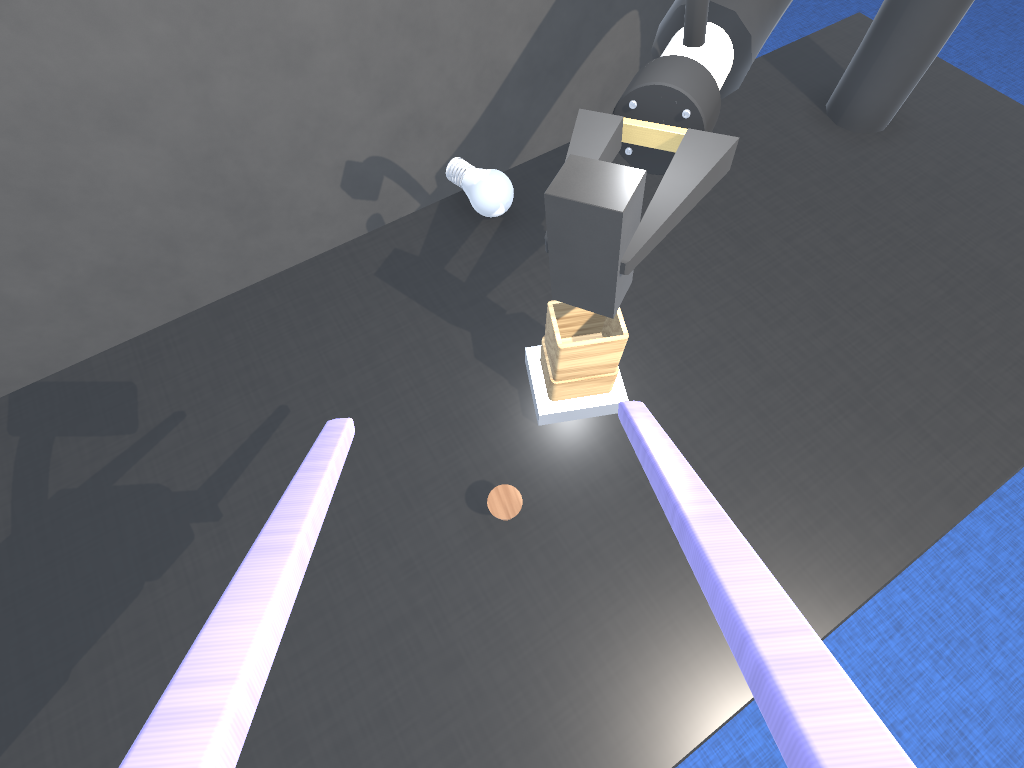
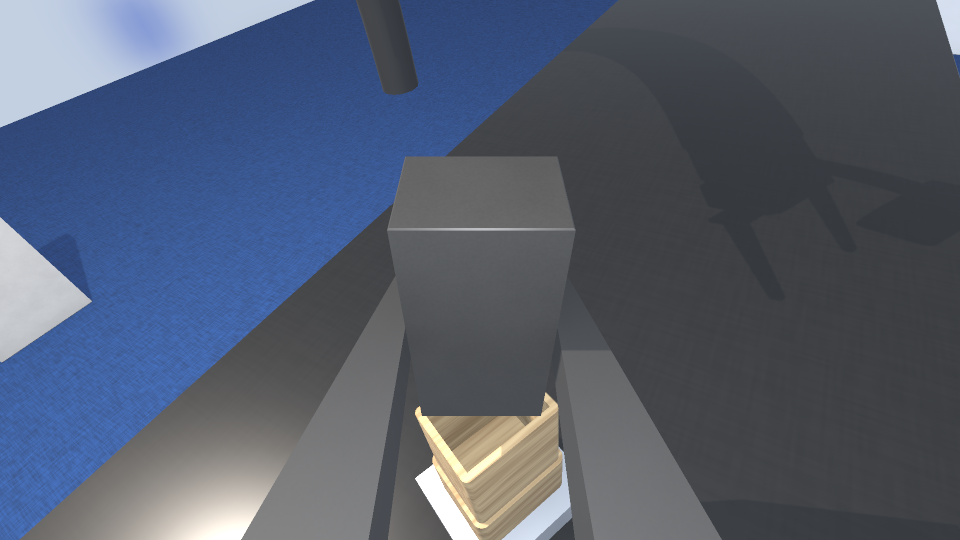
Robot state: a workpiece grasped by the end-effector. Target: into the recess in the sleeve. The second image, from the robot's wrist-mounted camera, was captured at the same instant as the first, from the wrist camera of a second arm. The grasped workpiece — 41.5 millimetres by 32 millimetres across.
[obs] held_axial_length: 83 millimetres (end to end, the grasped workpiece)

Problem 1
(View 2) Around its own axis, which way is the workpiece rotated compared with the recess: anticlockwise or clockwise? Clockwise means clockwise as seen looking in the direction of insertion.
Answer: Clockwise
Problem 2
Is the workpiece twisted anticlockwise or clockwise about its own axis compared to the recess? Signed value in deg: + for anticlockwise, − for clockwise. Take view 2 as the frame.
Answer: -37
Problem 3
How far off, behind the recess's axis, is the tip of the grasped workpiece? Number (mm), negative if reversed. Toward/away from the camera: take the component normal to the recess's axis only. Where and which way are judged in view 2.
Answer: -2
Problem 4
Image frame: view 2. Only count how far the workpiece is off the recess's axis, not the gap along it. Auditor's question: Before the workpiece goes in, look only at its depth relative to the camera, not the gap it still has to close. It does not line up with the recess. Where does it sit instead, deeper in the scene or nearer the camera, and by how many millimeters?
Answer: Nearer the camera, 2 mm
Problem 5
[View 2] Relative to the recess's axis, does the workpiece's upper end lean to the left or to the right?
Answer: Right
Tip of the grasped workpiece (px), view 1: x=592, y=290
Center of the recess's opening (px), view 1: x=587, y=319
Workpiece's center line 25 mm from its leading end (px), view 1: x=592, y=263
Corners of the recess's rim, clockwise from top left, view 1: x=552, y=304, x=611, y=295, x=623, y=334, x=562, y=343
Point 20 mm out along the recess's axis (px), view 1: x=591, y=301
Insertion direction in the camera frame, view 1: [0.01, 0.45, 0.89]
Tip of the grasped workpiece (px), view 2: x=481, y=376
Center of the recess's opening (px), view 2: x=485, y=409
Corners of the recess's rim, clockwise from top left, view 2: x=422, y=411, x=500, y=356, x=549, y=406, x=467, y=472
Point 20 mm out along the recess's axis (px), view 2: x=479, y=383
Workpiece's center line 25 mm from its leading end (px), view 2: x=481, y=335
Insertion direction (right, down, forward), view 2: [0.12, 0.71, 0.69]
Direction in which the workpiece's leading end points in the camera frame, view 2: [0.00, 0.72, 0.69]
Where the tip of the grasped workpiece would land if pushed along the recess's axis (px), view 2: x=489, y=413
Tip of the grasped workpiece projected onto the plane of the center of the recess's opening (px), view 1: x=586, y=316
